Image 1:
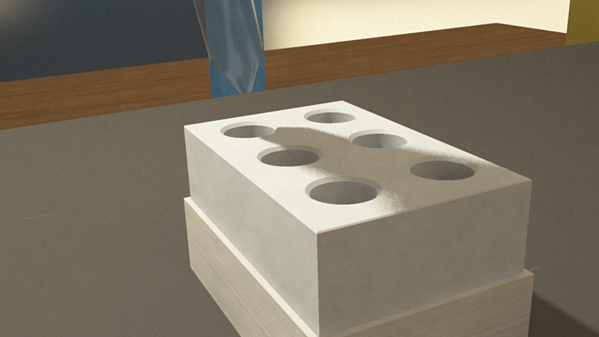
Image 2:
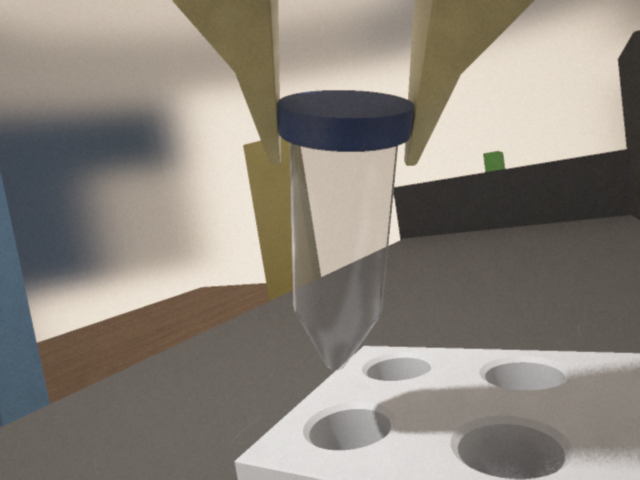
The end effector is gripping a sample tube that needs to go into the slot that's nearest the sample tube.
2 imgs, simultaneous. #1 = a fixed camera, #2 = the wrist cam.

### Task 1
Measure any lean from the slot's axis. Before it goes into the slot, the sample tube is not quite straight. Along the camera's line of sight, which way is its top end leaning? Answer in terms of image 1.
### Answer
Toward the camera

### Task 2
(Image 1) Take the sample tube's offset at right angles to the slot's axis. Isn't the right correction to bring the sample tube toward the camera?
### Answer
Yes

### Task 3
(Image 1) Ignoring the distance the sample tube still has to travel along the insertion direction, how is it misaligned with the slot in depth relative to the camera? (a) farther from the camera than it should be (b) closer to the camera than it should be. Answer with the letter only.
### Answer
a
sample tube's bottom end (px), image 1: (245, 89)
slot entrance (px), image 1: (249, 129)
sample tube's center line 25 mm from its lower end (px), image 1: (236, 53)
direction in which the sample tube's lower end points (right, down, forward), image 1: [0.13, 0.70, 0.71]
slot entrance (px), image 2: (348, 423)
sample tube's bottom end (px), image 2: (335, 362)
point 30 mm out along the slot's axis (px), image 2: (336, 342)
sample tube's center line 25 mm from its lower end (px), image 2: (337, 306)
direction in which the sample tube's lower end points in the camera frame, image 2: [-0.01, 0.88, 0.48]
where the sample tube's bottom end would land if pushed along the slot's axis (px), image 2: (345, 424)
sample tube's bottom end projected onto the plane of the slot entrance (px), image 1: (247, 129)
